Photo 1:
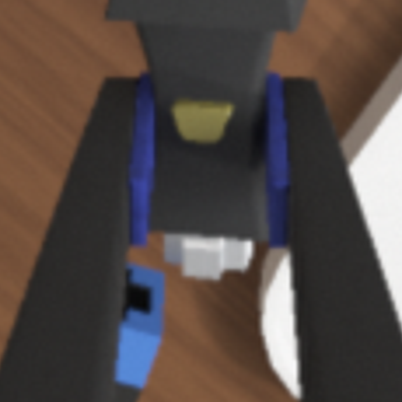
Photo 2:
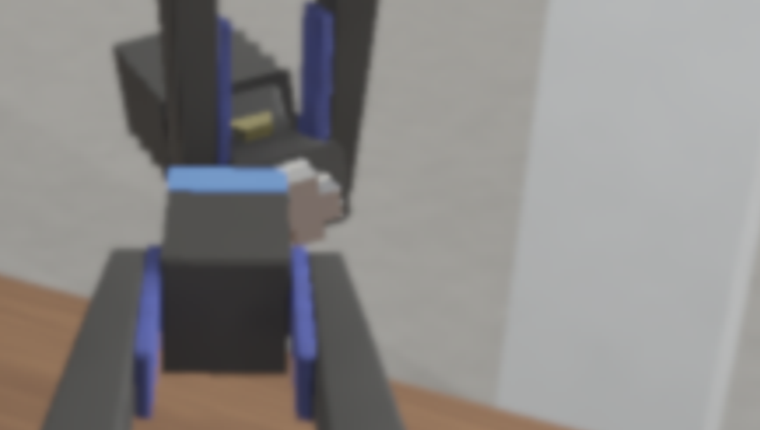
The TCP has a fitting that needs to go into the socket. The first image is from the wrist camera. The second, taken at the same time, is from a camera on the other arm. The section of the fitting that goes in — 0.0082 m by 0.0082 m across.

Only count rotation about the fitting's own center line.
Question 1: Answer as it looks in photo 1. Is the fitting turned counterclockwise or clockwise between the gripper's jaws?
Clockwise
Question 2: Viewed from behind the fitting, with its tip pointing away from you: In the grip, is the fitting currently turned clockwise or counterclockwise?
Clockwise
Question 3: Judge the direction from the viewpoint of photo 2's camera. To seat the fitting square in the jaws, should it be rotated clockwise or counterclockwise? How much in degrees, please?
Clockwise, 9.7°
